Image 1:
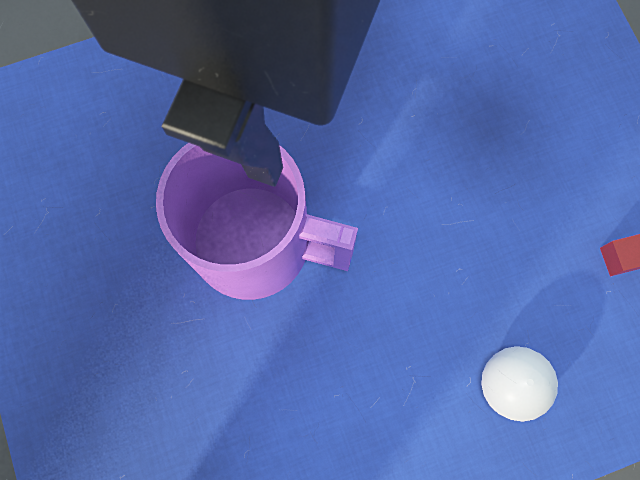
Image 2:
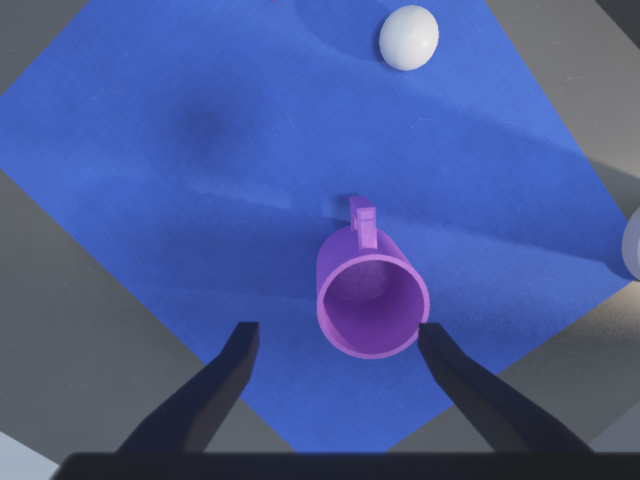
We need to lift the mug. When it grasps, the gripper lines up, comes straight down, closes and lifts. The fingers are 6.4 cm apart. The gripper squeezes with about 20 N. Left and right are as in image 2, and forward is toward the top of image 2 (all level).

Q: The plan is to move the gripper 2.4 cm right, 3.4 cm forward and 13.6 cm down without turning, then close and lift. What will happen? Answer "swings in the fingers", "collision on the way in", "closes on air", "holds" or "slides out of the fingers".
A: holds

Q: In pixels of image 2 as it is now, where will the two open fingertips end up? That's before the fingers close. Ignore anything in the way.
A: (317, 200) and (404, 201)

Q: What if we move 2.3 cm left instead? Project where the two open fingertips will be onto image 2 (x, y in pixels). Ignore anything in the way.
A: (202, 334) and (361, 335)

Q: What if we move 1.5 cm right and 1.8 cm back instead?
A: (296, 372) and (450, 372)

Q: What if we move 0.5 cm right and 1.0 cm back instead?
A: (272, 355) and (428, 356)
